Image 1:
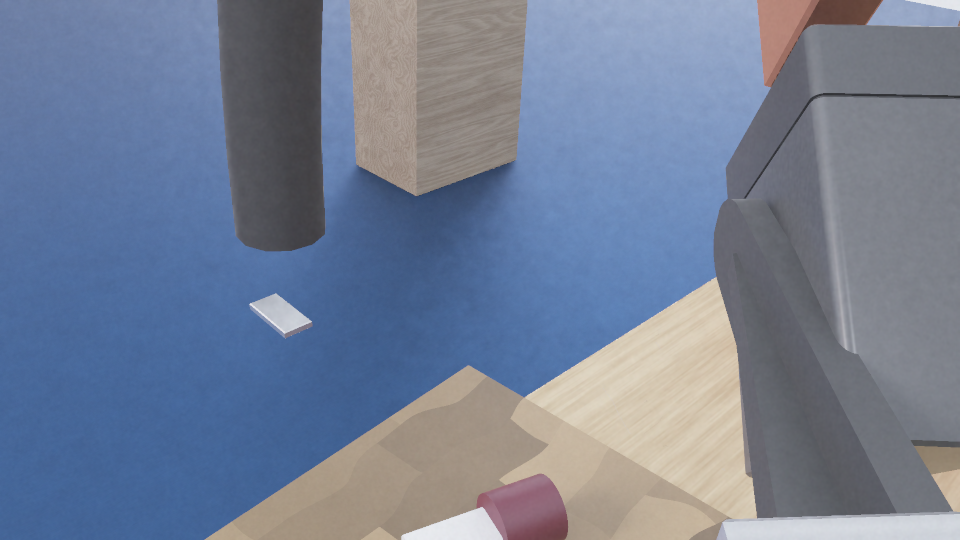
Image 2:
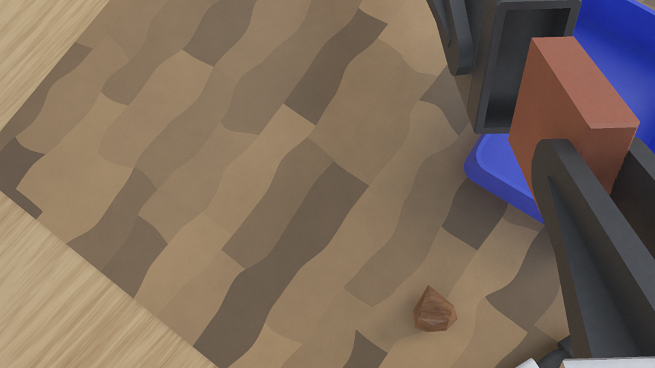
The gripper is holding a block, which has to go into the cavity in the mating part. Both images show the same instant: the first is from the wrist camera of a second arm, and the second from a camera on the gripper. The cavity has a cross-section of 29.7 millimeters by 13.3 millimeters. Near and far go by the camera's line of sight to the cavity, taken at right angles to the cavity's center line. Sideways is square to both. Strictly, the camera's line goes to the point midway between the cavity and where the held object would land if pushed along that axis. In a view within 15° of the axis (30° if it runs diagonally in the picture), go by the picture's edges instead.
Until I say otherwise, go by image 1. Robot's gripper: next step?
It's lined up and straight, so push it straight in.
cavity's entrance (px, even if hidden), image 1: (831, 108)
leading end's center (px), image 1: (827, 36)
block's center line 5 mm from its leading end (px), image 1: (823, 3)
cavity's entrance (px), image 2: (523, 72)
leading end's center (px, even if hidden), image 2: (537, 90)
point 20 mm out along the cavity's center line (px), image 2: (552, 124)
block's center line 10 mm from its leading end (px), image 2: (553, 117)
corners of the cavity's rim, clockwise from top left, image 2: (506, 10), (571, 8), (538, 126), (483, 128)
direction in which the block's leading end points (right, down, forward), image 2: [-0.02, -0.65, 0.76]
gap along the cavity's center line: 9.4 mm
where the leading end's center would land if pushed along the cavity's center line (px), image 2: (524, 67)
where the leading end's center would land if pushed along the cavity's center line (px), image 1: (835, 103)
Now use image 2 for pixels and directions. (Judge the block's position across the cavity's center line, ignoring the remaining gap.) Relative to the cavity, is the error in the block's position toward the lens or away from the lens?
Toward the lens
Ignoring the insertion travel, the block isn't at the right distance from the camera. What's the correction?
Move it farther from the camera.
